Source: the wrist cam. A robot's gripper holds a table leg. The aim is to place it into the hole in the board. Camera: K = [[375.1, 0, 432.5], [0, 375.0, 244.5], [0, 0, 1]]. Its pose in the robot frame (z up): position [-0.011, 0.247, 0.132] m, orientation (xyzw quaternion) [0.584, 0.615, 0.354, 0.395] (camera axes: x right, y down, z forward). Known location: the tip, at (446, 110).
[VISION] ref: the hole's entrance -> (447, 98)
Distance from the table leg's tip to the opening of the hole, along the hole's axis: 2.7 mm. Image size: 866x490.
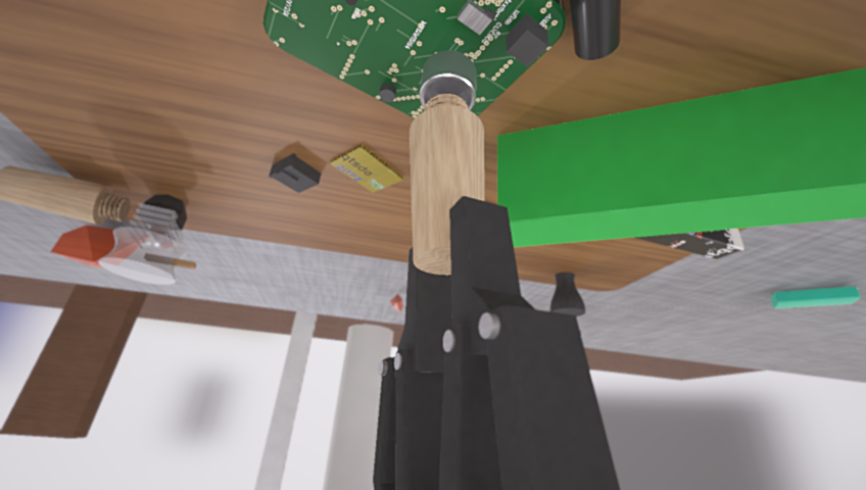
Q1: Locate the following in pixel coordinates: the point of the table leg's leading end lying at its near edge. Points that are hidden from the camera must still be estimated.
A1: (447, 93)
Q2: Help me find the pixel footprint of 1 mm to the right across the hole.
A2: 2.9
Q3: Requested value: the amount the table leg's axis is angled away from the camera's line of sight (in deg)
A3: 44.6
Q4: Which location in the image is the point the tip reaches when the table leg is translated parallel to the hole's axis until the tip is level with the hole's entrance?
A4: (446, 104)
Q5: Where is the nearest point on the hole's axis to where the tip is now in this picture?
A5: (447, 104)
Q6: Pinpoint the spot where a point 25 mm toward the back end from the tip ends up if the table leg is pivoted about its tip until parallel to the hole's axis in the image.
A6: (441, 167)
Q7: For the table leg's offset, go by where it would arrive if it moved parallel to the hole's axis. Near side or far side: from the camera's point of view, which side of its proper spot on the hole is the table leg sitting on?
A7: Far side
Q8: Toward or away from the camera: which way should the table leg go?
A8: Toward the camera
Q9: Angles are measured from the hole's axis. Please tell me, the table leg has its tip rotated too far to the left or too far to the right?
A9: Too far to the left.
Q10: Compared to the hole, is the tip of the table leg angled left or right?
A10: Left.
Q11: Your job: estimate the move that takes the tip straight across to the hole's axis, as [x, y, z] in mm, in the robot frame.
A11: [-2.7, 0.3, 0.0]
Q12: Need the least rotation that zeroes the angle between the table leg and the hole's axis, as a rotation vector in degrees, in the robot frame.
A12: [4, 0, 0]
